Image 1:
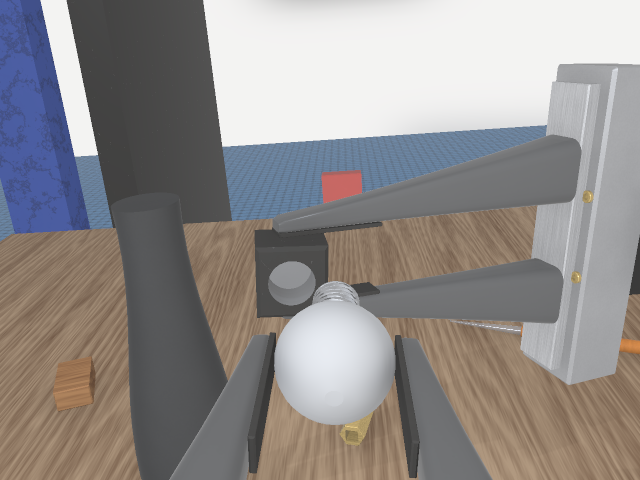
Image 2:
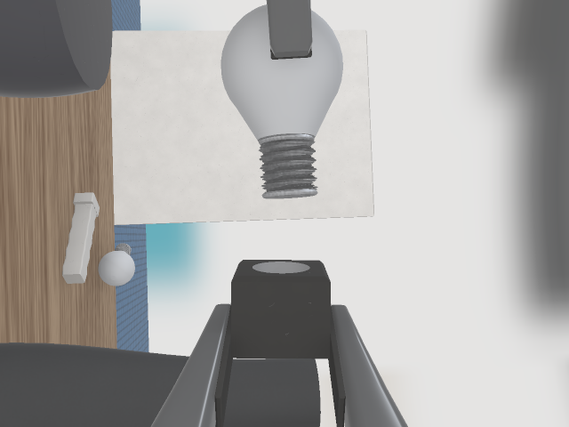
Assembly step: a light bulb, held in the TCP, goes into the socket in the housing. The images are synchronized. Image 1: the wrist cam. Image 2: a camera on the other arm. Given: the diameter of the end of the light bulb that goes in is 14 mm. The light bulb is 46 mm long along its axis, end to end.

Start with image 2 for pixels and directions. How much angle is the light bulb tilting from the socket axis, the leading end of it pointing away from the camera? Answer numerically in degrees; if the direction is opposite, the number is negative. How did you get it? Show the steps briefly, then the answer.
If it were straight, the light bulb would be seen about 86° from end-on
It's seen about 94° from end-on
Its rear end leans 94 - 86 = 8° away from the camera, so its leading end points towards the camera
=> -8

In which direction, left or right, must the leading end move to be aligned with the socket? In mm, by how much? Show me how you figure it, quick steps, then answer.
Leading end at (290,196), socket at (281,267)
Gap along the axis ≈ 19.7 mm
Pushed straight in, it lands at (289,276)
Its miss has a component of 8.2 px right
Scale that way ≈ 3.9 px/mm
Offset = 8.2 / 3.9 = 2.1 mm
=> 2.1 mm left

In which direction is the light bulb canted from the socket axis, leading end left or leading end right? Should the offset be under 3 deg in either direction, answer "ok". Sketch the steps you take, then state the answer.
Leading end at (290,196)
30 mm back along its center line: (282,73)
If it were straight, that would be at (291,69)
The difference has a component of 8.7 px left
At about 4.17 px/mm, that's 8.7 / 4.17 = 2.1 mm
Its rear end leans asin(2.1 / 30) = 4° that way, so its leading end points right
=> right

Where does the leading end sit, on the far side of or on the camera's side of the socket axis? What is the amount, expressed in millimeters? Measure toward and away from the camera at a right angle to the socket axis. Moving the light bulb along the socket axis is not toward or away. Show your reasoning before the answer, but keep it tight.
Image 2: leading end at (290,196), socket at (281,267)
Image 1: leading end at (335,301), socket at (291,283)
Let g be the gap along the axis, d the offset away from image 2's camera, and s the offset to the right in image 2
s ≈ 2.1 mm
In image 2 it looks 17.0 mm out along the axis: 0.98 g + 0.2 d = 17.0
In image 1 it looks 11.8 mm across the axis (right is positive): -0.99 d + 0.15 s = 11.8
Solving: g = 19.7 mm, d = -11.6 mm
=> 11.6 mm to the camera's side

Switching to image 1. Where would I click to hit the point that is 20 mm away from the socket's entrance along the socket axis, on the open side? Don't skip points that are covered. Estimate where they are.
(296,309)

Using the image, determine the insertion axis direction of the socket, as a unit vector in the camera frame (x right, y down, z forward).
[-0.11, -0.31, 0.95]

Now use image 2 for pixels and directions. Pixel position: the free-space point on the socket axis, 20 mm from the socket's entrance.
(281,192)

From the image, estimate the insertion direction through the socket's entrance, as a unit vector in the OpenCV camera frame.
[-0.01, 0.99, 0.10]

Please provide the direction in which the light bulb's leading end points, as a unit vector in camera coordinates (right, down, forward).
[0.06, 1.00, -0.04]

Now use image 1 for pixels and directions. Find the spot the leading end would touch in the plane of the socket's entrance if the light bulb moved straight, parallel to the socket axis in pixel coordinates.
(327,276)

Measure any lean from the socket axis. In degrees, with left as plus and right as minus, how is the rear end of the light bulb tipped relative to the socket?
+9°
